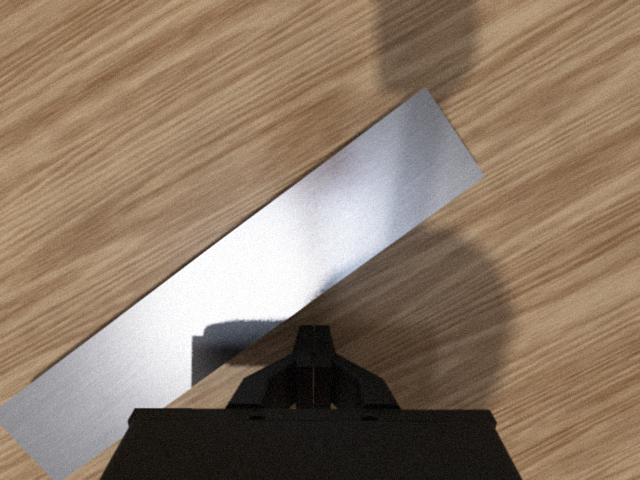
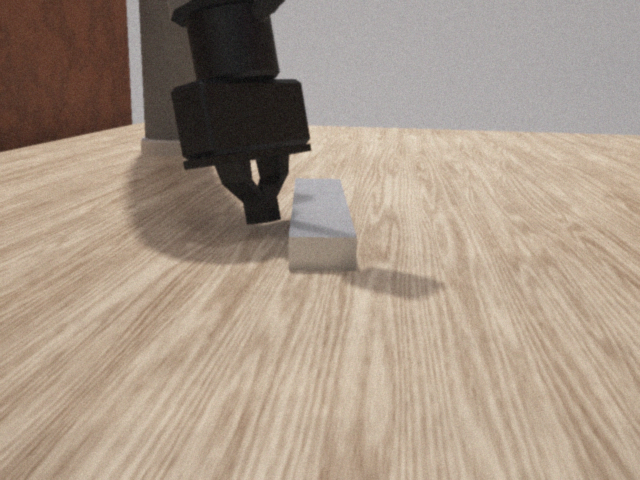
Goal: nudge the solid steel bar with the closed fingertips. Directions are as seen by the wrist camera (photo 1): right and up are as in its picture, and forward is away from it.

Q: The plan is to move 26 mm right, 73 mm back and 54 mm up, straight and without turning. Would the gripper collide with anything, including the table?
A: No.

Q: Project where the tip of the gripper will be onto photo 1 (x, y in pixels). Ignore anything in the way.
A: (416, 211)
